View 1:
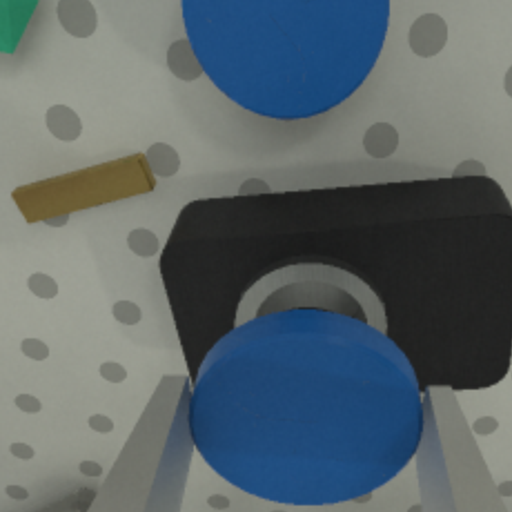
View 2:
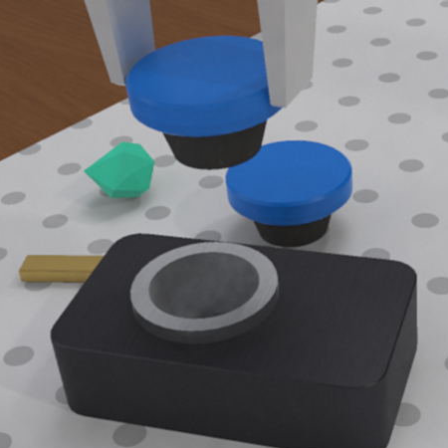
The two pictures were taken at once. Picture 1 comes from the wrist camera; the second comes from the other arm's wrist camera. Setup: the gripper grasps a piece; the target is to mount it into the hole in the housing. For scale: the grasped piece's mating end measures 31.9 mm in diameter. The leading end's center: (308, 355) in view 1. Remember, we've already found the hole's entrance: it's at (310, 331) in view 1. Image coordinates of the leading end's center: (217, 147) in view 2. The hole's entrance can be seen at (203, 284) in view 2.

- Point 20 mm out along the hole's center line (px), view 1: (308, 375)
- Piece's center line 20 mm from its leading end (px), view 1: (306, 417)
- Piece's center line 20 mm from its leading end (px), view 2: (209, 82)
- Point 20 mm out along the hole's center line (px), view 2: (195, 226)
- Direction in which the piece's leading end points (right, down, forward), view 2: [0.08, 0.81, 0.58]
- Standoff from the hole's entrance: 35.6 mm
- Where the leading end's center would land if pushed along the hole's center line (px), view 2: (230, 250)
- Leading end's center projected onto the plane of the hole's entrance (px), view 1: (312, 275)
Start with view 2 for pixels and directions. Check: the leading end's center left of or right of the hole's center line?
Right
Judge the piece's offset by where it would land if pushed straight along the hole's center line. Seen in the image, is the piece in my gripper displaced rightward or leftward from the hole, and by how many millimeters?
Rightward, 9.3 mm
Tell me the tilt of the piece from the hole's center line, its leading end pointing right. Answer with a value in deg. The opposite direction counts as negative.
0
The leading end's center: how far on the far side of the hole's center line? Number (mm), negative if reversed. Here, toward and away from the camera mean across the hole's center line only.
15.4
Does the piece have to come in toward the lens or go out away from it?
in
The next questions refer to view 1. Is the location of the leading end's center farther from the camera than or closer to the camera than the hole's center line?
Closer
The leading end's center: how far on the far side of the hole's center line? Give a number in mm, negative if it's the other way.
-18.0
